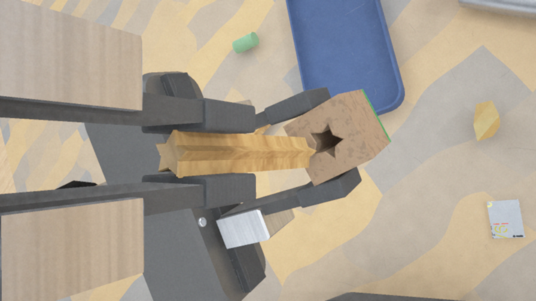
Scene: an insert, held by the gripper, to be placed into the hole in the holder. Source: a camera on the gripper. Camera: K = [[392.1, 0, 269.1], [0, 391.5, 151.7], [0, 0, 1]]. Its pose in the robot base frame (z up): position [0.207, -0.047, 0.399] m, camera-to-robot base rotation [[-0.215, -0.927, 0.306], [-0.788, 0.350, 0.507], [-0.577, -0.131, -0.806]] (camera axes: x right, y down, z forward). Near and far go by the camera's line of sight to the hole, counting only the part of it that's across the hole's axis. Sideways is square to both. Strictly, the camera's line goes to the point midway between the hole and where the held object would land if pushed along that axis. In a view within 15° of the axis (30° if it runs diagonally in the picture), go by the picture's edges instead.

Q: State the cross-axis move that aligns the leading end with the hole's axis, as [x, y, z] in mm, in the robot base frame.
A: [0.6, -11.3, 0.0]

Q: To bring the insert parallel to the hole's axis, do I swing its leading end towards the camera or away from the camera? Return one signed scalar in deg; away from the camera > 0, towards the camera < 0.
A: 1

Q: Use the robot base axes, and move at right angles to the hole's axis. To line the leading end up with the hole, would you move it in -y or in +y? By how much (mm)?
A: -y, 11 mm

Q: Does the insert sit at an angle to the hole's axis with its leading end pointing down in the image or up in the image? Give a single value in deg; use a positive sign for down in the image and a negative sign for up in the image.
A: 12

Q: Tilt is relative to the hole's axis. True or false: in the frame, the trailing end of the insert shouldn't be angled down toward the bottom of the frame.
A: False

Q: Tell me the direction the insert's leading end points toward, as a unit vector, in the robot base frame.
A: [0.14, -0.01, -0.99]

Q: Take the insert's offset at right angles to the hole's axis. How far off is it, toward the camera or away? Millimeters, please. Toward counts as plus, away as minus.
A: -11 mm

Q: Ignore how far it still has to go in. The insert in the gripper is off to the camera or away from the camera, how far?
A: Away from the camera, 11 mm.
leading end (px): (302, 153)
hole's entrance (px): (325, 141)
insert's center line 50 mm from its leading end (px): (230, 154)
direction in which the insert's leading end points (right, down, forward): [0.55, 0.00, 0.84]
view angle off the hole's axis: 21°
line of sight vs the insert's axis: 28°
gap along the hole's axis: 1 mm
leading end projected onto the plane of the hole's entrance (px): (304, 152)
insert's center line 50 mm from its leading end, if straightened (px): (244, 183)
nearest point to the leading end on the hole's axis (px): (324, 142)
